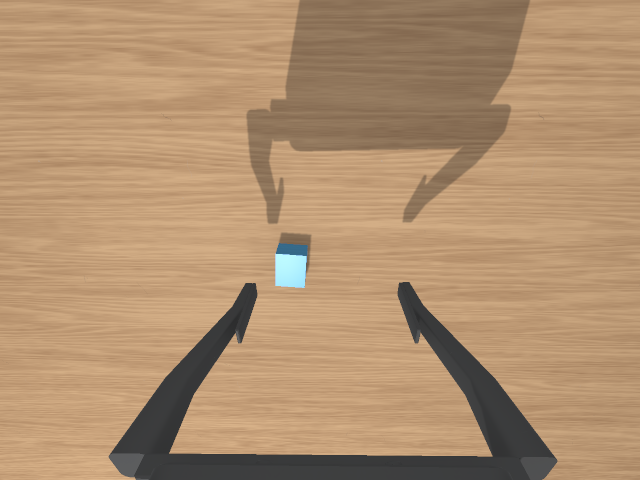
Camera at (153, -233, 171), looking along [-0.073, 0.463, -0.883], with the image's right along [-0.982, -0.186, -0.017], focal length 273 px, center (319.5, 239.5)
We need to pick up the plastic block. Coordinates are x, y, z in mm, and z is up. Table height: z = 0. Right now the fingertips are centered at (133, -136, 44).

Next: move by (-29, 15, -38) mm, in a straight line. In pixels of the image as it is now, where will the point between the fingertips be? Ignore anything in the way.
(361, 278)

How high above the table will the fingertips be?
6 mm

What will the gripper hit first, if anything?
The plastic block
